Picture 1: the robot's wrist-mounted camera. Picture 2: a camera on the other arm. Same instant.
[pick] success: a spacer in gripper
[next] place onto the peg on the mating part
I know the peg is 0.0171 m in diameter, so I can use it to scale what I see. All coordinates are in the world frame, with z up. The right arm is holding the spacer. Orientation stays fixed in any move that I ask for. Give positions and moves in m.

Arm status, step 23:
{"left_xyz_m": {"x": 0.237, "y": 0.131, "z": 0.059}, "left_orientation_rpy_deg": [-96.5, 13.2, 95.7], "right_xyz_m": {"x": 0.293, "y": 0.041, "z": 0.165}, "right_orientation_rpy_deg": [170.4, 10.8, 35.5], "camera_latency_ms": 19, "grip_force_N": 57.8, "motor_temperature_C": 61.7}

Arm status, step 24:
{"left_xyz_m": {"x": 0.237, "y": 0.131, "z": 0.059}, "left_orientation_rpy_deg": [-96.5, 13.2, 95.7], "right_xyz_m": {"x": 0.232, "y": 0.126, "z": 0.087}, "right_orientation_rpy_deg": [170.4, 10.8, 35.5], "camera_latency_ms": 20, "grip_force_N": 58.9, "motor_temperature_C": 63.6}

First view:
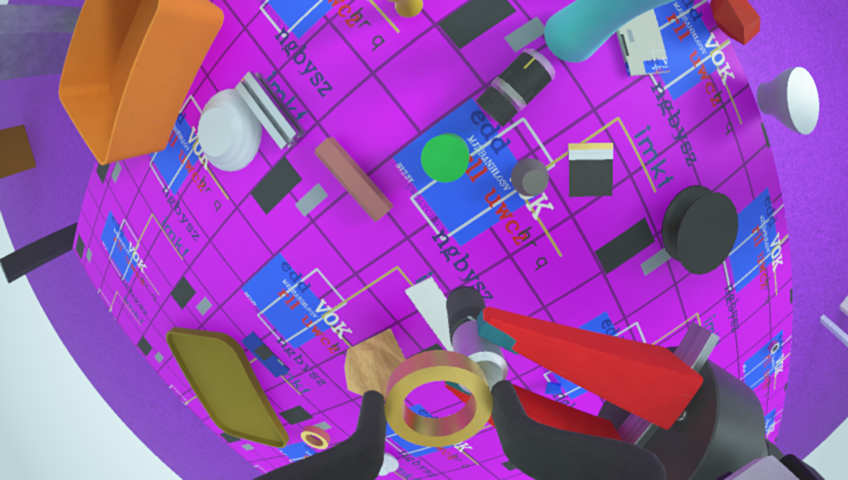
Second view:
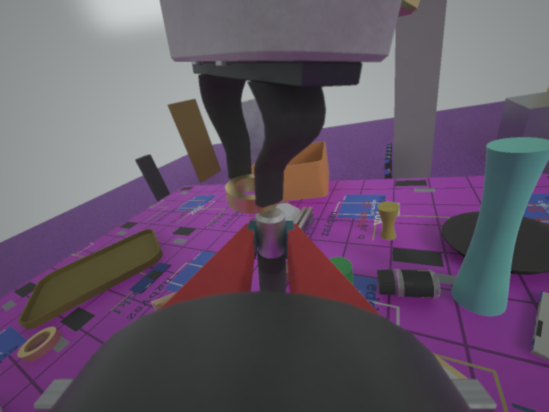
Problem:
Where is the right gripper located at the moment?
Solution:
{"x": 0.232, "y": 0.126, "z": 0.087}
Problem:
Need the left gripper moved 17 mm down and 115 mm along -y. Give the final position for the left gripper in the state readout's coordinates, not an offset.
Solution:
{"x": 0.237, "y": 0.016, "z": 0.042}
